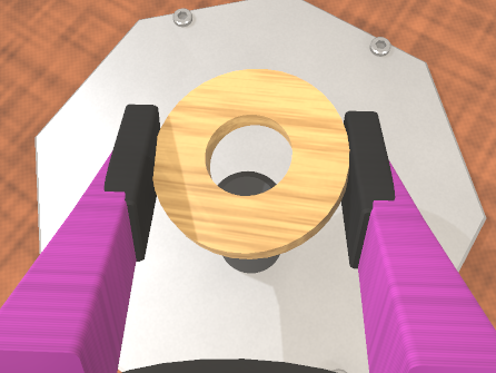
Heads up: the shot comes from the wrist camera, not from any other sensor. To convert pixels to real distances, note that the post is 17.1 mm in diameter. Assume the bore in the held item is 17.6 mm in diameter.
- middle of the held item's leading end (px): [251, 163]
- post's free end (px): [246, 204]
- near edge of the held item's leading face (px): [260, 258]
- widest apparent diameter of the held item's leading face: 192 px
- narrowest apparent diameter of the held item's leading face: 175 px
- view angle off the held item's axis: 24 degrees
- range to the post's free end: 12.7 cm
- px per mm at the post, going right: 4.6
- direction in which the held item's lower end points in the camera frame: [0.16, 0.45, 0.88]
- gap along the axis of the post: 10.3 mm
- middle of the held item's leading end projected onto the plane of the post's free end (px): [253, 180]
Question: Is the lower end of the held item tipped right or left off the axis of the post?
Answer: right
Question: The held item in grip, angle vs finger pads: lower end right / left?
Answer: right
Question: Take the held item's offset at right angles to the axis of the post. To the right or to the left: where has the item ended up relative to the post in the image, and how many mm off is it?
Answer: To the right, 1.9 mm
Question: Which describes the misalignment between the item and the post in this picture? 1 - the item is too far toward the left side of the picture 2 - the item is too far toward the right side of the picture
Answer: 2
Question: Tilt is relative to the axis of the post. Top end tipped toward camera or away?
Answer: away
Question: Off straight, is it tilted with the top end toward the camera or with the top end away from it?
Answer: Top away
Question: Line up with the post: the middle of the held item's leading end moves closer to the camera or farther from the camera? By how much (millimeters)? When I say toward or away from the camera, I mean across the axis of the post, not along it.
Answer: closer, 5.5 mm
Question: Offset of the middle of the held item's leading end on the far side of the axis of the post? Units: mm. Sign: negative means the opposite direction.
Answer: 5.5
